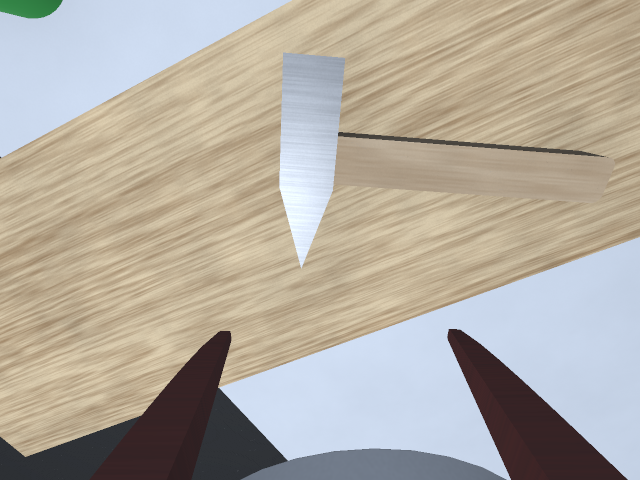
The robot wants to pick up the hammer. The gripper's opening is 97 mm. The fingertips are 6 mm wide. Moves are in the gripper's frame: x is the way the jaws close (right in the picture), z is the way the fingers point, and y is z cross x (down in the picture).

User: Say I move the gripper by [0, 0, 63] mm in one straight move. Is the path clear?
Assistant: Yes.

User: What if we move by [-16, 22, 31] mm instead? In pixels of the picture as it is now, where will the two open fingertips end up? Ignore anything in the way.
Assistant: [218, 330] and [392, 329]

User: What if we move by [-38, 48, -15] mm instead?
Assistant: [152, 440] and [362, 438]

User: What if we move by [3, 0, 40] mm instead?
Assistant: [253, 287] and [428, 286]

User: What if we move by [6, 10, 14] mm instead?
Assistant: [251, 332] and [446, 330]

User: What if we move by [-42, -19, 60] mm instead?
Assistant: [178, 241] and [344, 240]

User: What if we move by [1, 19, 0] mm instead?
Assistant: [237, 367] and [443, 365]

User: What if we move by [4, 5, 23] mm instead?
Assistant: [250, 312] and [439, 311]

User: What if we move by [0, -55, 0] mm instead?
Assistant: [215, 218] and [469, 217]
